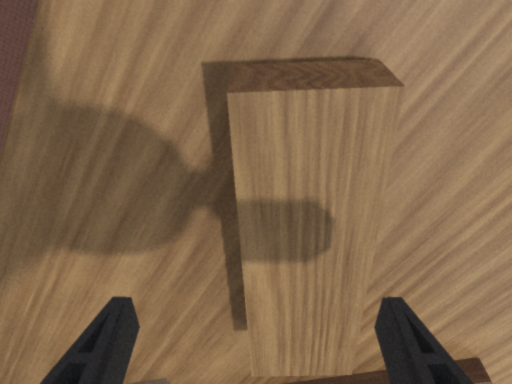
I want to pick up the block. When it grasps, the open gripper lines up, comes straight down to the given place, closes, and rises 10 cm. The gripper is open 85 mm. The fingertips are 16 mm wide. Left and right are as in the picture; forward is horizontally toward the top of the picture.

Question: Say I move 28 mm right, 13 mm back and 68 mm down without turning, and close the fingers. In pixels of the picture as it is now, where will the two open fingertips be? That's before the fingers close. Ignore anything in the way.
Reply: (230, 220) and (393, 220)

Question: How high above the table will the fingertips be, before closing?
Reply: 8 mm

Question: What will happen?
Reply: It's held firmly, and lifts cleanly.

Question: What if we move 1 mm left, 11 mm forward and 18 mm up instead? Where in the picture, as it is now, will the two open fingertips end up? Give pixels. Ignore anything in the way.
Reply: (110, 337) and (398, 337)

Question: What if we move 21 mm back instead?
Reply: (146, 347) and (367, 347)

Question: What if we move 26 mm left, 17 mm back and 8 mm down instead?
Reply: (83, 322) and (298, 323)

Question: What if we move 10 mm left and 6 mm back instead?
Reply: (110, 321) and (345, 322)
